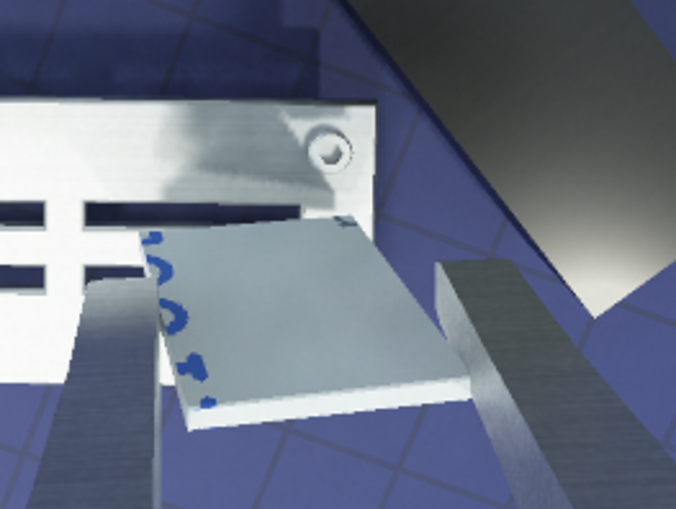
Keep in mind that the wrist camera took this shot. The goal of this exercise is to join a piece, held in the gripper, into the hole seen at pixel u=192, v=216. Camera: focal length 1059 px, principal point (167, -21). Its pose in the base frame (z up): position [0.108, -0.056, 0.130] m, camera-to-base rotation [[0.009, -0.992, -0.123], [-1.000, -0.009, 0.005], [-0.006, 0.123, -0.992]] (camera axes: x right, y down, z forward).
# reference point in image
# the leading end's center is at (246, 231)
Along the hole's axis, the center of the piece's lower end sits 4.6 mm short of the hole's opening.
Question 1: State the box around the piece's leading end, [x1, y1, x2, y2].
[138, 214, 351, 249]
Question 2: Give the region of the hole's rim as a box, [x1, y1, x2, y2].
[84, 203, 301, 230]
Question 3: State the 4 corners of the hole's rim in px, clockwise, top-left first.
(84, 203), (301, 206), (300, 230), (84, 227)
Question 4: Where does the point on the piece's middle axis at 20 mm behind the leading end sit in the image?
(294, 326)
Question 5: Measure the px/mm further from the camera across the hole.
8.4
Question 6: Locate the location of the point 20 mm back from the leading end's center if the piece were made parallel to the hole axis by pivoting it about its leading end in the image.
(261, 310)
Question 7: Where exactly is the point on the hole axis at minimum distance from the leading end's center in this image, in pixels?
(193, 231)
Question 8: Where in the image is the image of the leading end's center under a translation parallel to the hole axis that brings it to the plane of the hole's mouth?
(243, 217)
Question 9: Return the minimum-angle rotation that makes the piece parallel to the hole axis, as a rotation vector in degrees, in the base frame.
[-9, 5, 0]
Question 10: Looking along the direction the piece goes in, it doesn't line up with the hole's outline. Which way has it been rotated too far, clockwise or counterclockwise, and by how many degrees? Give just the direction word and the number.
counterclockwise 2.0
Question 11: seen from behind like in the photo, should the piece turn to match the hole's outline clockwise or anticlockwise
clockwise
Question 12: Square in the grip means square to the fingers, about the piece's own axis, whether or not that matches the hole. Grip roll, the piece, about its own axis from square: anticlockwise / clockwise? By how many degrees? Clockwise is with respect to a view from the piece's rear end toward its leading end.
2.3° clockwise
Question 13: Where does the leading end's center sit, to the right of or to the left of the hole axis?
right
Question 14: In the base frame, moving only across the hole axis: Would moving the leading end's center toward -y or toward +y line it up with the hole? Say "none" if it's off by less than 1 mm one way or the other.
+y
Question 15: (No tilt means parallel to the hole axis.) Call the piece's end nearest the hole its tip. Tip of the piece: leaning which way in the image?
Left
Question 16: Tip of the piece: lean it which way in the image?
Right
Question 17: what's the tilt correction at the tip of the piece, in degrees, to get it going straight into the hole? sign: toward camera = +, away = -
-6.1°
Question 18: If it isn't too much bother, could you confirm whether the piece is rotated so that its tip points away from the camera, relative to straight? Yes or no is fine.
No
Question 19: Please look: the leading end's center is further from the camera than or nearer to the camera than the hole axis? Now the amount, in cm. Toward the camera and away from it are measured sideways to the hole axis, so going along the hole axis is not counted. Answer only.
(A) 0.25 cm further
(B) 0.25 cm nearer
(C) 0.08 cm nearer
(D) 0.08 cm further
D
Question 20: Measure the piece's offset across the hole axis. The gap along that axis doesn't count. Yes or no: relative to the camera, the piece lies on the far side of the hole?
Yes
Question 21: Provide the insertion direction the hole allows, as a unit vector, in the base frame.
[0.00, 0.00, -1.00]
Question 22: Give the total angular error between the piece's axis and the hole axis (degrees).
10.2
